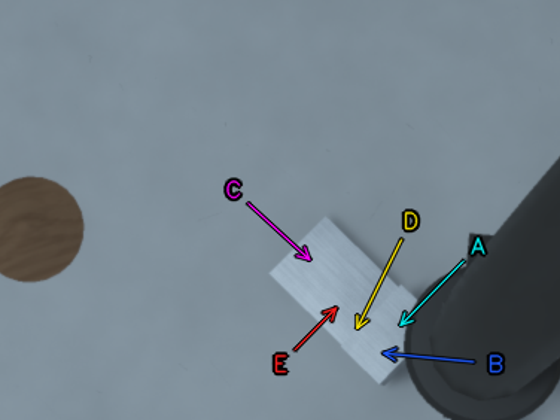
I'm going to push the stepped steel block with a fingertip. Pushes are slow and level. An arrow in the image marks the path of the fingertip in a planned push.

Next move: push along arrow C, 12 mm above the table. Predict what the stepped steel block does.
It slides along with almost no turn.
